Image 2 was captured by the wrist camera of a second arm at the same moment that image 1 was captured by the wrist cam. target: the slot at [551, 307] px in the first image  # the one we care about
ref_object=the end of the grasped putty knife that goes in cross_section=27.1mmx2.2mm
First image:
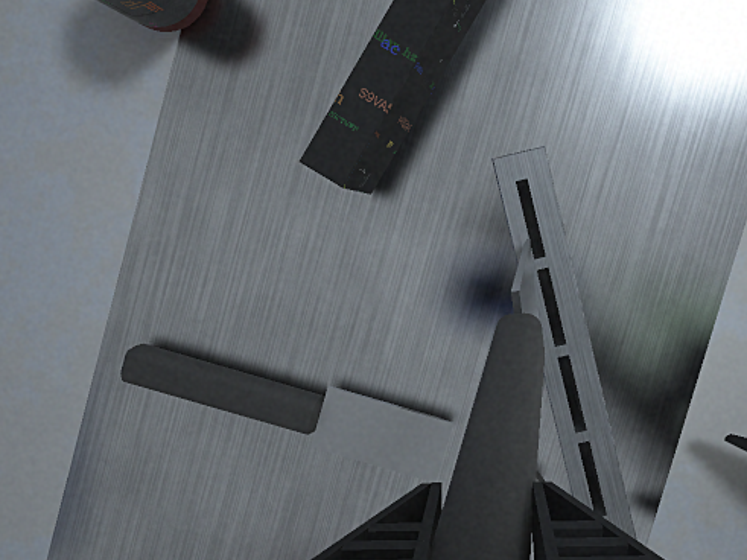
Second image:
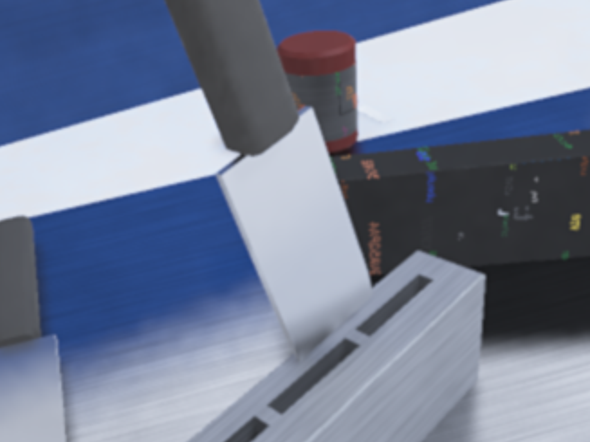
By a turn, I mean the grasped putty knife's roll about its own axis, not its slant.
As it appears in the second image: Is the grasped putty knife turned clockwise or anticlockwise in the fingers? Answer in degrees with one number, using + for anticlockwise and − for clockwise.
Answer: 8

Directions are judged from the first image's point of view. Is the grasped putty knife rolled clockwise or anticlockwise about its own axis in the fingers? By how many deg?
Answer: anticlockwise, 8 degrees

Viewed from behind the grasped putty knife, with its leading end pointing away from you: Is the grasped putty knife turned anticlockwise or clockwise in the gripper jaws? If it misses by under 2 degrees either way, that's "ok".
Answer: anticlockwise
